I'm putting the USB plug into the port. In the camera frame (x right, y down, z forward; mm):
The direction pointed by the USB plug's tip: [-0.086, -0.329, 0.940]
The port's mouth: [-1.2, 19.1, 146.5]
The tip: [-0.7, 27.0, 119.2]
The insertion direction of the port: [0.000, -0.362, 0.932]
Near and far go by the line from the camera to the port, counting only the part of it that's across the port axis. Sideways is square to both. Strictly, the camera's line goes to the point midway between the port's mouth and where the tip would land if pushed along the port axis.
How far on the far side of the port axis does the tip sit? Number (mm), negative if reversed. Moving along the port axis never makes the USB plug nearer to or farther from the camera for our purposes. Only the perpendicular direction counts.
-2.6

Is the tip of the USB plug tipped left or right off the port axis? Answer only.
Left

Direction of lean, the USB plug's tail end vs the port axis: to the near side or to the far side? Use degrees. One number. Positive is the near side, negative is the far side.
2
